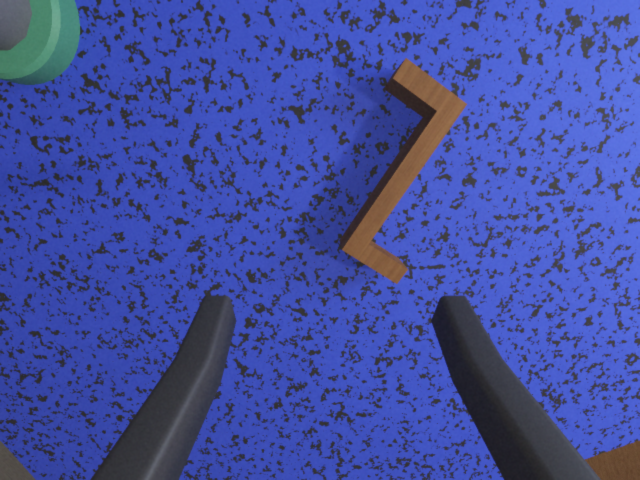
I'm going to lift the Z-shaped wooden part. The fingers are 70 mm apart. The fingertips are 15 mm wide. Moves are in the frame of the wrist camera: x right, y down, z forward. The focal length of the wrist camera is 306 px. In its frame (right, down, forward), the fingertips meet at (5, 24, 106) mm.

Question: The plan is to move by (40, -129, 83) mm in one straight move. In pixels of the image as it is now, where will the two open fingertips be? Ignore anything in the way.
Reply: (336, 70) and (450, 70)

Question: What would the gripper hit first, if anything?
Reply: Nothing

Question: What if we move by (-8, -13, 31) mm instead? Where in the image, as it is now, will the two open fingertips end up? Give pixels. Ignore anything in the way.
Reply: (234, 265) and (390, 265)

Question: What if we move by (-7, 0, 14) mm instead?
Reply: (226, 302) and (404, 302)

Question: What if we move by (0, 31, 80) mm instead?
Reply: (270, 331) and (385, 331)
